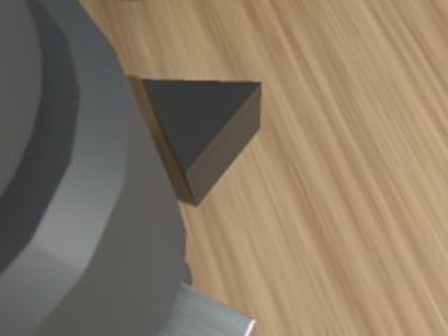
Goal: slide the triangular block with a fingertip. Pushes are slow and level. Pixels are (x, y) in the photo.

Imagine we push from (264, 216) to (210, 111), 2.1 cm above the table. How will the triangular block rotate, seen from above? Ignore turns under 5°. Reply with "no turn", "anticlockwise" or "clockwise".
anticlockwise
